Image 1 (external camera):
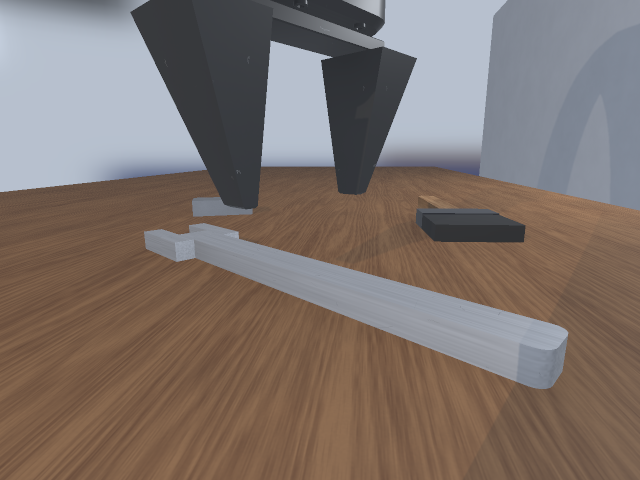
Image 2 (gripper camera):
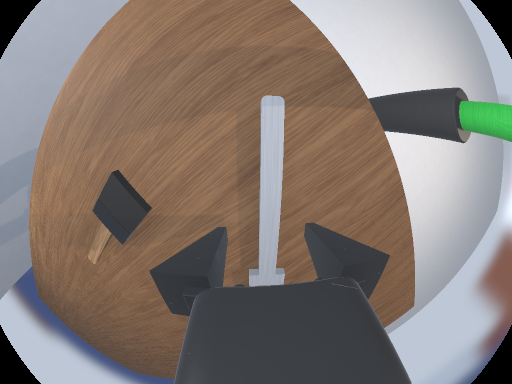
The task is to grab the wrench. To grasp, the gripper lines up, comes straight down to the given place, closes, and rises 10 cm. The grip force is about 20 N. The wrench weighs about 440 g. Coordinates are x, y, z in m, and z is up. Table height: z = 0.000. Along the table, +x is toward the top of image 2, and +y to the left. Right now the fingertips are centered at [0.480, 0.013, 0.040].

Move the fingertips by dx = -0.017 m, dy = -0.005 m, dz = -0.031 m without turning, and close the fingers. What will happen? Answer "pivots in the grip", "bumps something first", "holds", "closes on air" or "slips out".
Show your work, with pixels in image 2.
Open fingertips: [236, 230] and [299, 227]
Their height above the table: 0.008 m
Way in: clear.
The fingers overlap it by 0.003 m from their tips.
Width at the pads: 0.019 m
Once gripped, the pads press on it head-on.
Weight: about 440 g
Center of mass: [268, 229], 0.002 m horizontally from the middle of where it's gripped
The pads can hold that.
Answer: holds

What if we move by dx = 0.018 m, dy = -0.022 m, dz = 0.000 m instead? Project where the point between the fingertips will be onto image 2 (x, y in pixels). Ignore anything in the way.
[295, 210]
